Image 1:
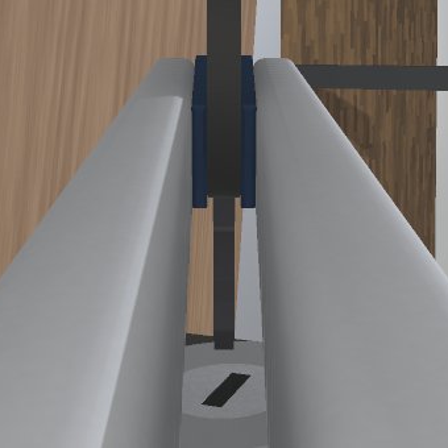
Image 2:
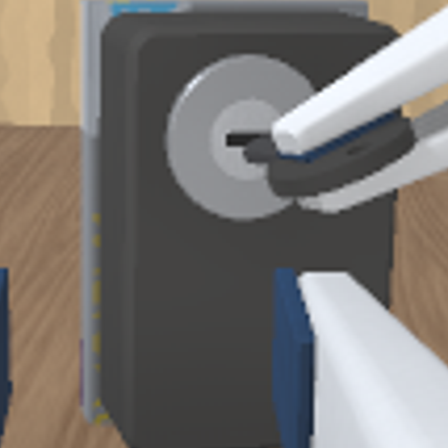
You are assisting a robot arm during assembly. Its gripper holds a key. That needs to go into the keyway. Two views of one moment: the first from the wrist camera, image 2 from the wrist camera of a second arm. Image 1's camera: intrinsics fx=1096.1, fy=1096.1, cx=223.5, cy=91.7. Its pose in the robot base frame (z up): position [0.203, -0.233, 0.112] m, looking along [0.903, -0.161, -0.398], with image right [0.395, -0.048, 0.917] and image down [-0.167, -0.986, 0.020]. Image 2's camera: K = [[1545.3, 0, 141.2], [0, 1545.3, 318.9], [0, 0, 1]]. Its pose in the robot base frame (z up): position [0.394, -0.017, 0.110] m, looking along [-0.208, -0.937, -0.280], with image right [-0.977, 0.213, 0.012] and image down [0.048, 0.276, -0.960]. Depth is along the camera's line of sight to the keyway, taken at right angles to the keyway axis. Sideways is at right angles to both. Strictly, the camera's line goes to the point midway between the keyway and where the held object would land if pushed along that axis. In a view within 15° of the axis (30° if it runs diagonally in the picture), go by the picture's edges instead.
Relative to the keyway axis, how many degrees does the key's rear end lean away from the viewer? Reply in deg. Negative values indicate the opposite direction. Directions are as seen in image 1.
-9.7
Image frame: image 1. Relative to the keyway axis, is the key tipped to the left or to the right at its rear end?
Right
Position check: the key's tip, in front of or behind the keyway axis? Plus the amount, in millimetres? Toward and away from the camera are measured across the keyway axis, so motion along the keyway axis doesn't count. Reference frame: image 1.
0.0 mm
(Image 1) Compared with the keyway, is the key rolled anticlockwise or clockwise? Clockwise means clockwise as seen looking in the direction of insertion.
Anticlockwise
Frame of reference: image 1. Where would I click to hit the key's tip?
(224, 343)
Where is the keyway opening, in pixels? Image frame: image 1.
(226, 389)
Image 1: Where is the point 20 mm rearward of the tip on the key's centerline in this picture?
(224, 186)
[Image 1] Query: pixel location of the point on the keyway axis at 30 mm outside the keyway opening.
(214, 139)
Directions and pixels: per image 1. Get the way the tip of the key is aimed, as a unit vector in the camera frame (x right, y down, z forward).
[0.00, 0.95, 0.32]
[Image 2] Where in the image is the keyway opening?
(249, 139)
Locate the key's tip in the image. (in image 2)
(257, 145)
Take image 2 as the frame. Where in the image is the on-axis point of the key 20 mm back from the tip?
(306, 151)
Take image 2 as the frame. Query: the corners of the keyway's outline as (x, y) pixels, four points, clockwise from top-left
(225, 133), (273, 131), (273, 146), (225, 147)
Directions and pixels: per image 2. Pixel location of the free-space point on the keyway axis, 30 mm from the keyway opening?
(299, 169)
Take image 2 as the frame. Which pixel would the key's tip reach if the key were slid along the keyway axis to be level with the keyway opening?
(249, 139)
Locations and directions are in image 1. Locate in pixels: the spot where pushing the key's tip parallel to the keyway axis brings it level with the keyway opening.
(226, 389)
